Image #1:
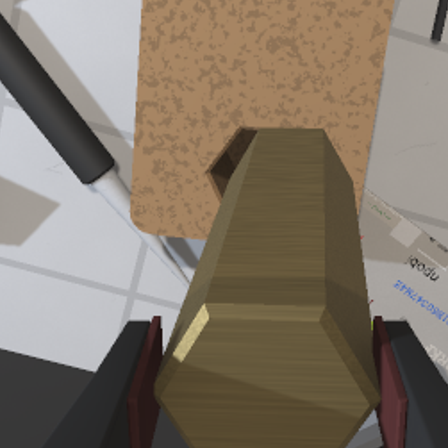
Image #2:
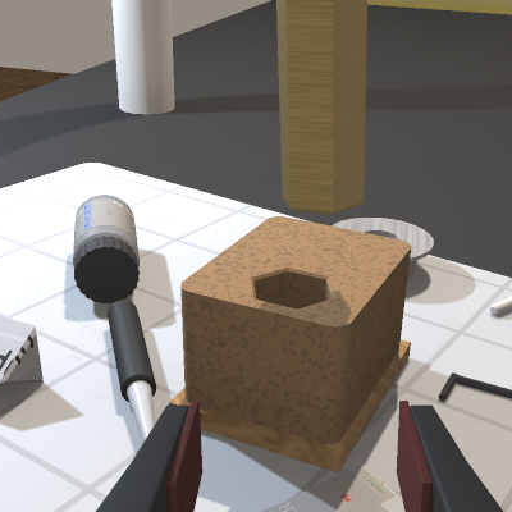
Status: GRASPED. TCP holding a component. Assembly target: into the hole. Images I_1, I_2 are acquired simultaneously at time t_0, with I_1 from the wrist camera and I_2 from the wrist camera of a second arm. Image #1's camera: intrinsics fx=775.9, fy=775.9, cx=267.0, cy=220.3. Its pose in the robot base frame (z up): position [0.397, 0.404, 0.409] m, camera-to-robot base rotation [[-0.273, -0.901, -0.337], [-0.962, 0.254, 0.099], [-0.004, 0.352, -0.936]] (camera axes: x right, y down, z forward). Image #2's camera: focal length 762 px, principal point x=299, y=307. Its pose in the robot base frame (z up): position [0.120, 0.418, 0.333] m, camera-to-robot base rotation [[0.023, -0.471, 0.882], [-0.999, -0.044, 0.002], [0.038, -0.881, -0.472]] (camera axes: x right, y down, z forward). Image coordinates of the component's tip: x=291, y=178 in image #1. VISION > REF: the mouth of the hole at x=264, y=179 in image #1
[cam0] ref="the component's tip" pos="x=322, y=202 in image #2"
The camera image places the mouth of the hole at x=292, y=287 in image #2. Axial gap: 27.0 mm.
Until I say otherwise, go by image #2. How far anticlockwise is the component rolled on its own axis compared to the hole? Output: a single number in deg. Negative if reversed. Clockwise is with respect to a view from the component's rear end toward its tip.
7
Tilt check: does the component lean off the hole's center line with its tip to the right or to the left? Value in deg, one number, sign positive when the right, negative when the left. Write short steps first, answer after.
Tip at x=322, y=202
50 mm back along its center line: x=321, y=35
If it were straight, that would be at x=331, y=35
The difference has a component of 9.9 px to the left
At about 3.51 px/mm, that's 9.9 / 3.51 = 2.8 mm
Its rear end leans asin(2.8 / 50) = 3° that way, so its tip points to the right
So: 3
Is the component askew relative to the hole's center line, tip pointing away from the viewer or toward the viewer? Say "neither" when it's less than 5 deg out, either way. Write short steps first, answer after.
If it were straight, the component would be seen about 70° from end-on
It's seen about 71° from end-on
Its rear end leans 71 - 70 = 1° away from the viewer, so its tip points toward the viewer
So: neither
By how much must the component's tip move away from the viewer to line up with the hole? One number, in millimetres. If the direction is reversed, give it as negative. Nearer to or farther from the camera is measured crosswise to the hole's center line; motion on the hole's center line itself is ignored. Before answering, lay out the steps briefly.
Image #2: tip at x=322, y=202, hole at x=292, y=287
Image #1: tip at x=291, y=178, hole at x=264, y=179
Let g be the gap along the axis, d the offset away from image #2's camera, and s the offset to the right in image #2
s ≈ 8.1 mm
In image #2 it looks 27.1 mm out along the axis: 0.89 g + 0.45 d - 0.01 s = 27.1
In image #1 it looks -0.3 mm out along the axis: 0.3 g - 0.91 d - 0.28 s = -0.3
Solving: g = 27.1 mm, d = 6.8 mm
So: -6.8
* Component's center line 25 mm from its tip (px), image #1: x=286, y=217
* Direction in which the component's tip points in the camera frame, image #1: [0.06, -0.34, 0.94]
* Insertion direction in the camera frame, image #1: [0.00, -0.35, 0.94]
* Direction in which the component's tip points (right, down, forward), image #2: [0.02, 0.89, 0.45]
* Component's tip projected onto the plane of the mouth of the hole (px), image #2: x=317, y=279
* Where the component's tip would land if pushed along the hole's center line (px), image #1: x=288, y=145
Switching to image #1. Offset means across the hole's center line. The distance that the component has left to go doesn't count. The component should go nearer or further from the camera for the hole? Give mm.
Further, 8.5 mm.
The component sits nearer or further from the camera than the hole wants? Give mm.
Nearer, 8.5 mm.
